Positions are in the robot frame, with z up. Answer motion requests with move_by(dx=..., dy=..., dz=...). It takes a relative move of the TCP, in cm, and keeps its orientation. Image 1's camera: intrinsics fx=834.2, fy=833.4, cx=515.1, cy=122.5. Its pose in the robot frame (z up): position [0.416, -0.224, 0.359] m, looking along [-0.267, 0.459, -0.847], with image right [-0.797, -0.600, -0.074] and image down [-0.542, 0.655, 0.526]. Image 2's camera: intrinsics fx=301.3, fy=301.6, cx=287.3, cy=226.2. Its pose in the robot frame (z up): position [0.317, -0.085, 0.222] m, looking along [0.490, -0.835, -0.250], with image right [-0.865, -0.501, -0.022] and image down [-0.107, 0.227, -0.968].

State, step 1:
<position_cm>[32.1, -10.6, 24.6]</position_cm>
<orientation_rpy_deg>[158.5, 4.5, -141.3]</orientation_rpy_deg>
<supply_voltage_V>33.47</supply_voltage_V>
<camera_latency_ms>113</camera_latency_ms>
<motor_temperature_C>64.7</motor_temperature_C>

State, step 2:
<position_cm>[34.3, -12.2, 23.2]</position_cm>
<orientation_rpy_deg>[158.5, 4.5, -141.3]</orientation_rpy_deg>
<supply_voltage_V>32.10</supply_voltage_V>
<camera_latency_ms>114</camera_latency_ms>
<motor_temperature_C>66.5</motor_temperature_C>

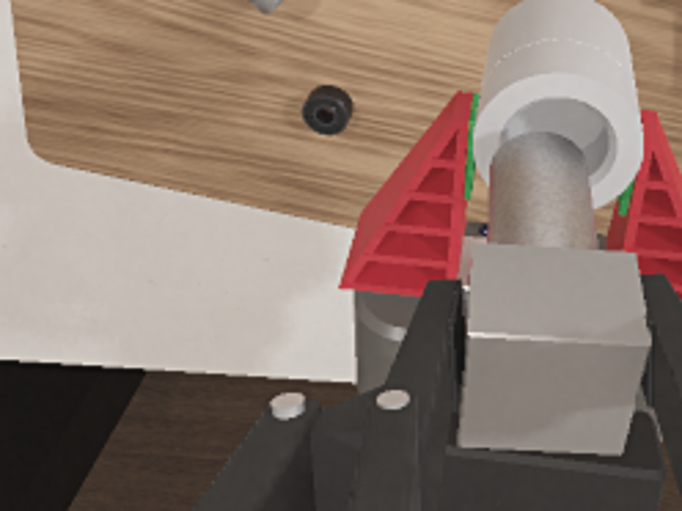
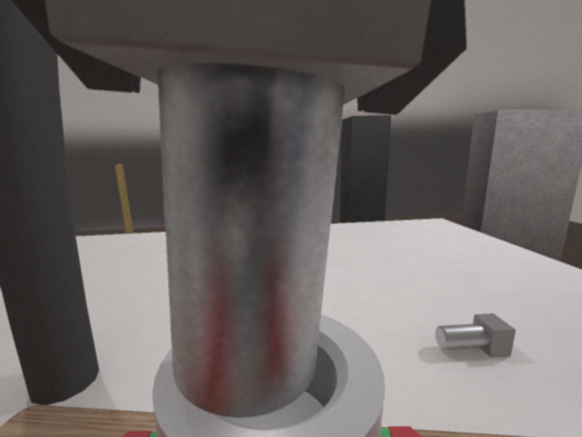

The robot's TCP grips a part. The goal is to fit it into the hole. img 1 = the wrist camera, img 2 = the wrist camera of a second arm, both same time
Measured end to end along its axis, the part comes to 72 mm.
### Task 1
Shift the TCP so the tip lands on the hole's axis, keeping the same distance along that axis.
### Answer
move_by(dx=-0.1, dy=-0.6, dz=0.0)
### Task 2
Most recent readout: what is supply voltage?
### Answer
32.10 V
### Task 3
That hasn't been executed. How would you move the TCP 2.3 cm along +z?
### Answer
move_by(dx=0.0, dy=0.0, dz=2.3)
